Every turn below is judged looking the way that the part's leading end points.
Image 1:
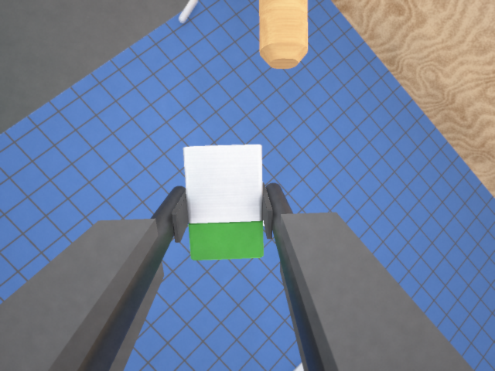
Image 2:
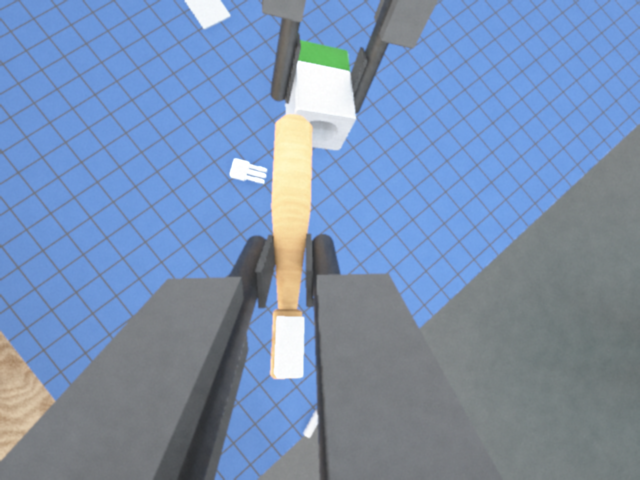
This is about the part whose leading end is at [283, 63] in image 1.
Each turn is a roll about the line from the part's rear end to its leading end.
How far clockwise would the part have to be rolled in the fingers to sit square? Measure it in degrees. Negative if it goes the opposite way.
-13
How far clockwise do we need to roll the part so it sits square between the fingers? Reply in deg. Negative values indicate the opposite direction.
-13
